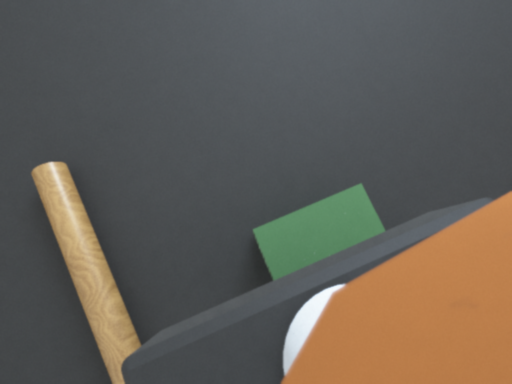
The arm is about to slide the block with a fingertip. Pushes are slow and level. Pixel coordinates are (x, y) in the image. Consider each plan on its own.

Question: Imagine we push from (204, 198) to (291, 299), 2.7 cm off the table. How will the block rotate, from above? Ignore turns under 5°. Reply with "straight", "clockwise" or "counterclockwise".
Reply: counterclockwise

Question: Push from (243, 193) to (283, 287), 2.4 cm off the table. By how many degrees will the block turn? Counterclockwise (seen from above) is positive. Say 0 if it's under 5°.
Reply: 55

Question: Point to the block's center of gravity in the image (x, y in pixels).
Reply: (315, 236)
